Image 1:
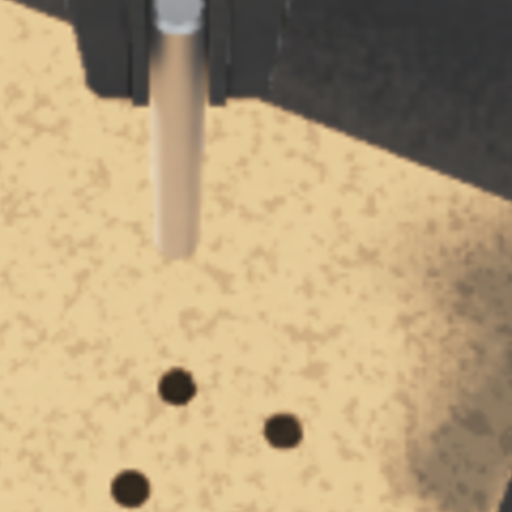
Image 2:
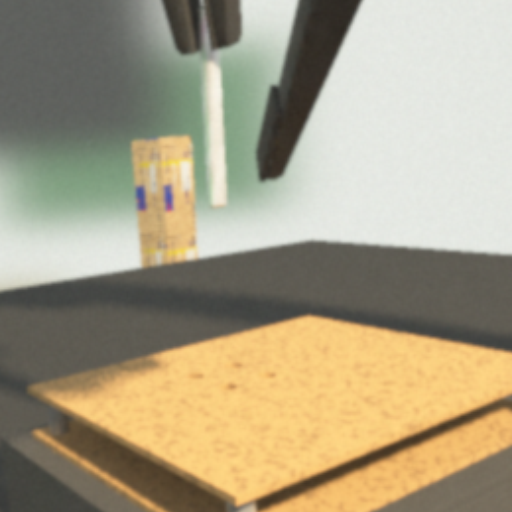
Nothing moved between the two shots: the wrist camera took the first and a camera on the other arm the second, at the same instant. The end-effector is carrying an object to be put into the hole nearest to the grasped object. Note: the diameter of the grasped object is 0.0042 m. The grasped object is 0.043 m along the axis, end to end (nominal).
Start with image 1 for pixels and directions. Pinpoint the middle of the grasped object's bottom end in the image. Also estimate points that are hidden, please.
x=177, y=239
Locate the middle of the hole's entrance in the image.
x=177, y=386
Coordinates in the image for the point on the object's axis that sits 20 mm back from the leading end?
x=177, y=144
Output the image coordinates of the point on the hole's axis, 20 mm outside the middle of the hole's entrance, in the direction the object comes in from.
x=177, y=326
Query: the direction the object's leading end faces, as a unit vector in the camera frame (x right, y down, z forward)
[-0.02, 0.24, 0.97]
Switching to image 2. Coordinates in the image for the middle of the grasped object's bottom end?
x=217, y=206
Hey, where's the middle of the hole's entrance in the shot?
x=227, y=387
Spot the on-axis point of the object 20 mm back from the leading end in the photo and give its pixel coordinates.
x=212, y=115
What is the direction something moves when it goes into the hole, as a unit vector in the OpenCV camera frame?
[0.08, 0.97, 0.24]
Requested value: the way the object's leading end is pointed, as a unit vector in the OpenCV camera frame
[0.08, 0.97, 0.23]
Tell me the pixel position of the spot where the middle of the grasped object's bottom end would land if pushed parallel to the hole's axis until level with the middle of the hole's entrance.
x=227, y=387
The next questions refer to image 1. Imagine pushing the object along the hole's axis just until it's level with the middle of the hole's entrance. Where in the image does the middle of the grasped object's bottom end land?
x=178, y=386
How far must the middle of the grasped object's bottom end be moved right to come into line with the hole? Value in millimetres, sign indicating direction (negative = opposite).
0
